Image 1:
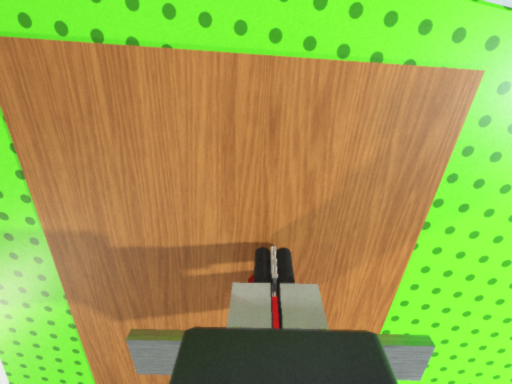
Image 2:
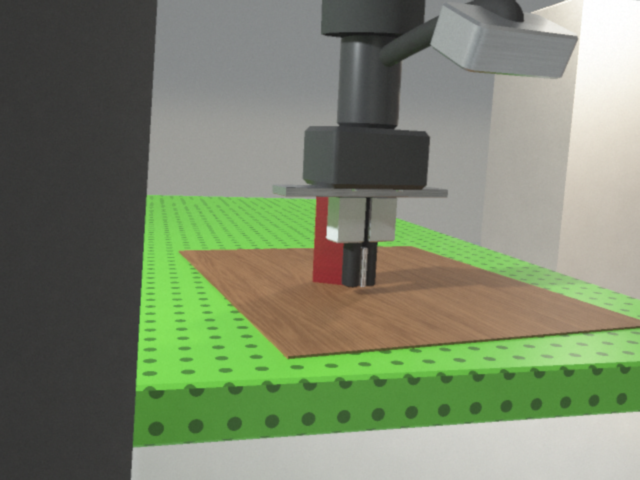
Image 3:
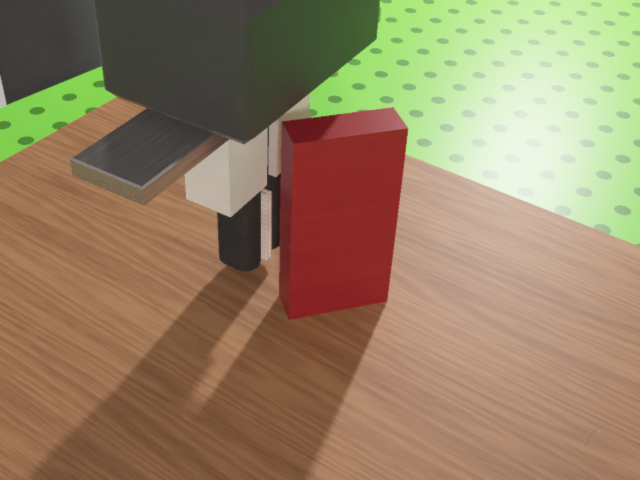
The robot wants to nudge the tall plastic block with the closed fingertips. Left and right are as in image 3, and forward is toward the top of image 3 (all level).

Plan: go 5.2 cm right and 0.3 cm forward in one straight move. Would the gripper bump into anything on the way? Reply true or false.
true
